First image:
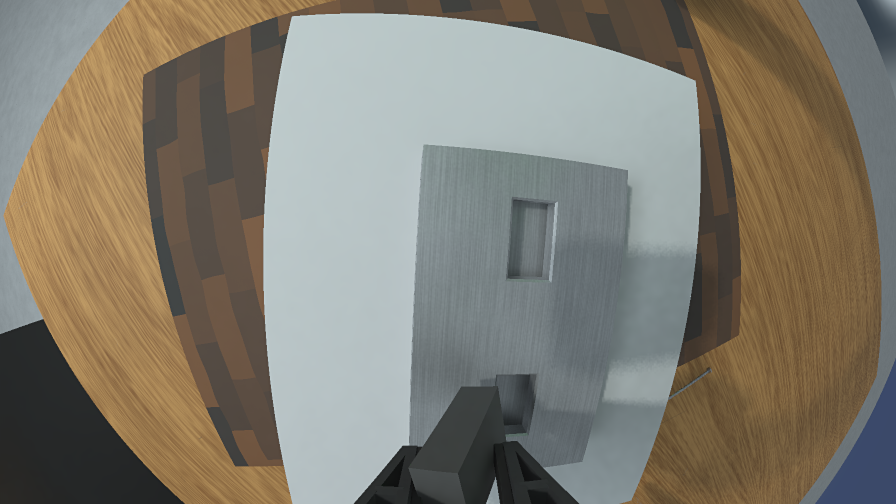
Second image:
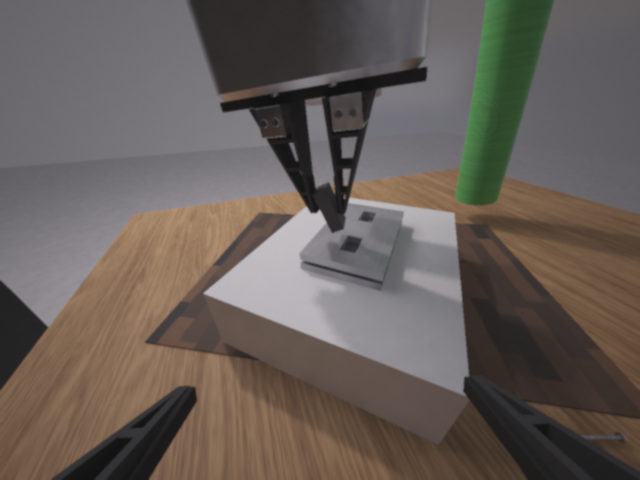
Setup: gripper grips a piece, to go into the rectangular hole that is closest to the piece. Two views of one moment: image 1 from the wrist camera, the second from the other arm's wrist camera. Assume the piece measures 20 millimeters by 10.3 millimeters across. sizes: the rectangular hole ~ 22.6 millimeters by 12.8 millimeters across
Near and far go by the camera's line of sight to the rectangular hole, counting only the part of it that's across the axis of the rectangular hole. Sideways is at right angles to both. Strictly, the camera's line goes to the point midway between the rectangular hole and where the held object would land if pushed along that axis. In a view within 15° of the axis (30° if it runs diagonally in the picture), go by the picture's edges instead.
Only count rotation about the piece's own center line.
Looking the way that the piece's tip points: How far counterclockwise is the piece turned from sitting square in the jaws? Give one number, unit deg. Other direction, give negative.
8.6
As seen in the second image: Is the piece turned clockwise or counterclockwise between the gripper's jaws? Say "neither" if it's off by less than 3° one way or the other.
Counterclockwise
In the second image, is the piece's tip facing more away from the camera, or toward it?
Away
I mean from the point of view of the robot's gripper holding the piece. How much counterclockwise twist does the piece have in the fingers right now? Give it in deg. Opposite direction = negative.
8.6
